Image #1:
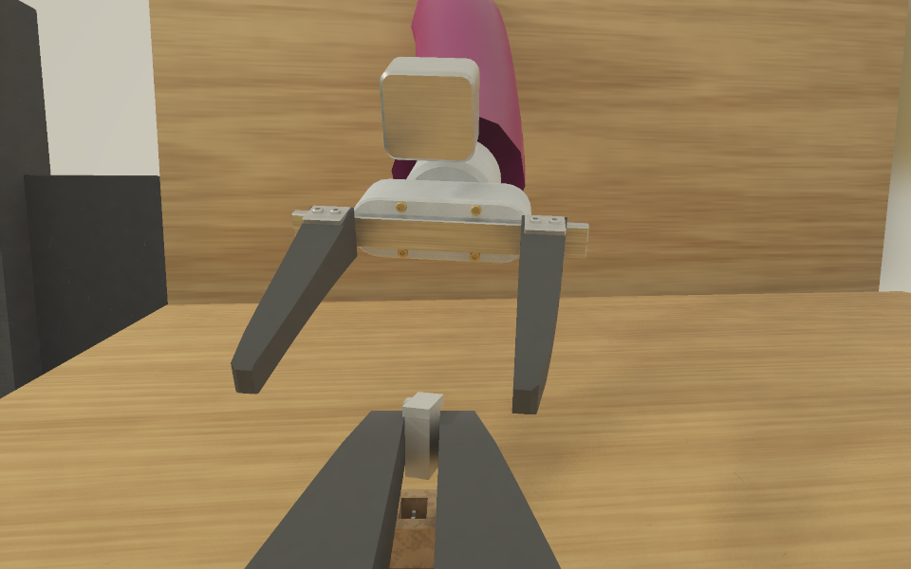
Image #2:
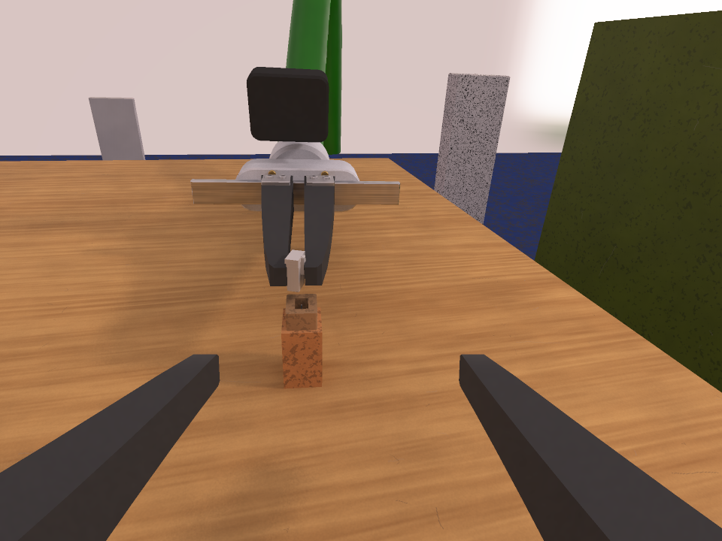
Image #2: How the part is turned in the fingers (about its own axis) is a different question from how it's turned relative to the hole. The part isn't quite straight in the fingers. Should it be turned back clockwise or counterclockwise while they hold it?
It should be turned back counterclockwise, 16 degrees.
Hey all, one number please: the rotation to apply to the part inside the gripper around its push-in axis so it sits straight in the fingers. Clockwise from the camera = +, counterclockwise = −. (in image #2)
-16°
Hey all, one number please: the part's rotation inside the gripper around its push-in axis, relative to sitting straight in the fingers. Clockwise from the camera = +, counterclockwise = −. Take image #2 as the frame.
16°
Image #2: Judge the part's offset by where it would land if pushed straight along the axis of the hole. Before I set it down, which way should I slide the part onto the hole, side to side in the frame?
Right
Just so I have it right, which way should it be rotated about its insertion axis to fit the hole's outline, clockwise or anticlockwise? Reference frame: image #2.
Anticlockwise
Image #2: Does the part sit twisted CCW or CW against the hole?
It sits twisted 16° CW.
